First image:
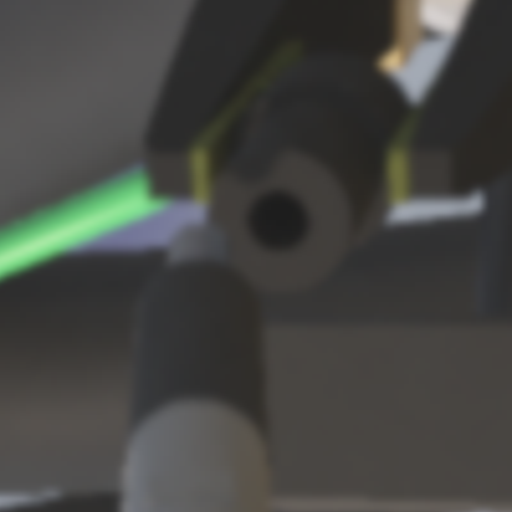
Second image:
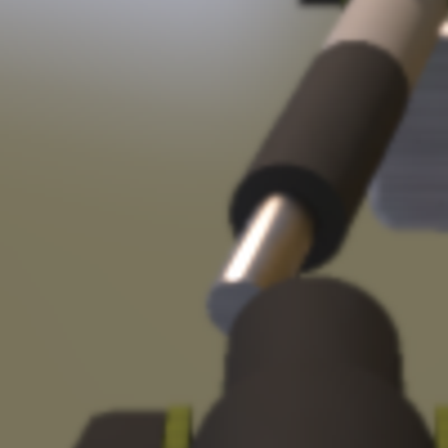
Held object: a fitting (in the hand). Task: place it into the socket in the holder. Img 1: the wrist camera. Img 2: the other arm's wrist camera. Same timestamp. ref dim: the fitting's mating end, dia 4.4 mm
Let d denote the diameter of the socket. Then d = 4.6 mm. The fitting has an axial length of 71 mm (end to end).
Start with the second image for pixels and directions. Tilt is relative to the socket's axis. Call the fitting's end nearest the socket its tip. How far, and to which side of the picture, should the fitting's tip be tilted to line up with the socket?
12° to the right
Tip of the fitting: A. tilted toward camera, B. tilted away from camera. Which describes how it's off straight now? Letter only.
B
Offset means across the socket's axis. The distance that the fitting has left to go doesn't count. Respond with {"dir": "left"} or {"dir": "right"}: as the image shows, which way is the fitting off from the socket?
{"dir": "left"}
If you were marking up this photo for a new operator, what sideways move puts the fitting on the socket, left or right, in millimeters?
Right, 4.6 mm
